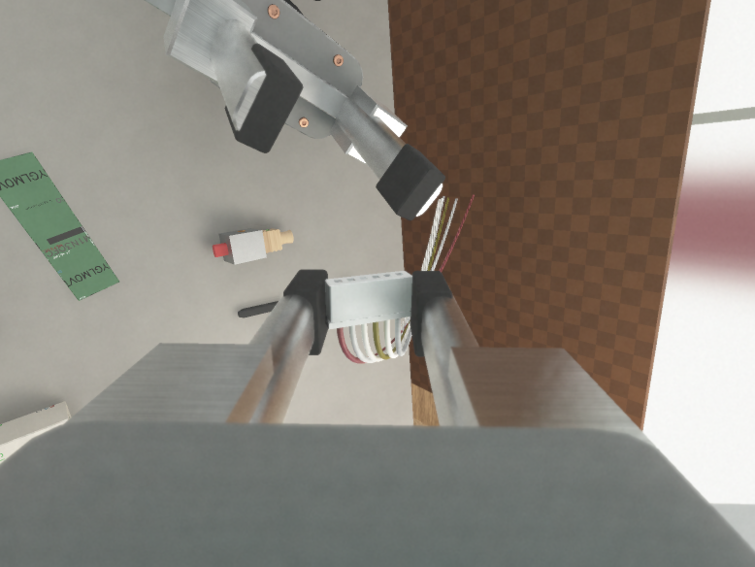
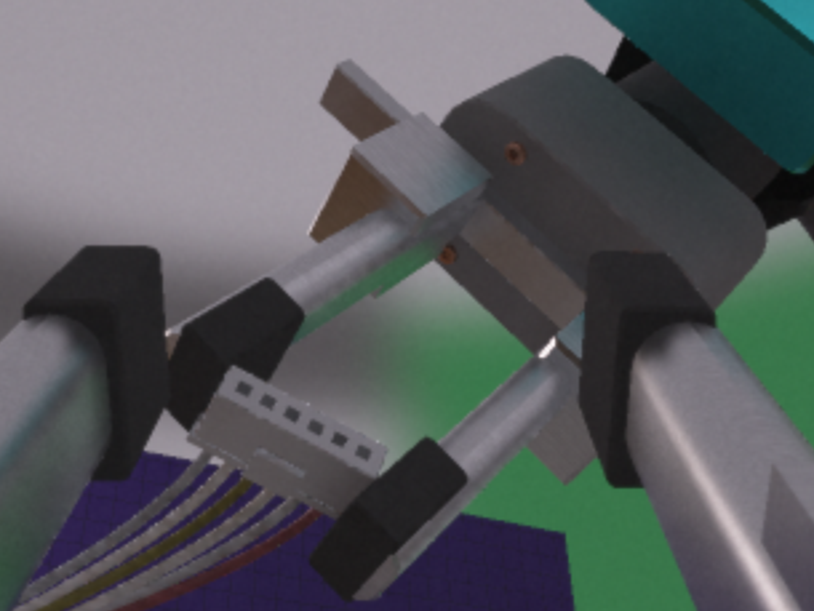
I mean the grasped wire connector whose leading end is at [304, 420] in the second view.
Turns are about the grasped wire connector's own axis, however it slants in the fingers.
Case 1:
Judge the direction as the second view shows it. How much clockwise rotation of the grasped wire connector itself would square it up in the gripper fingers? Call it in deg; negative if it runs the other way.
22
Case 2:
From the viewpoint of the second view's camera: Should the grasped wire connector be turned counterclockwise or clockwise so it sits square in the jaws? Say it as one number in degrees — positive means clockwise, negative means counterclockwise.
22
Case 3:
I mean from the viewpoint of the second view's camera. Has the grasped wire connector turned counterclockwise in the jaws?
Yes
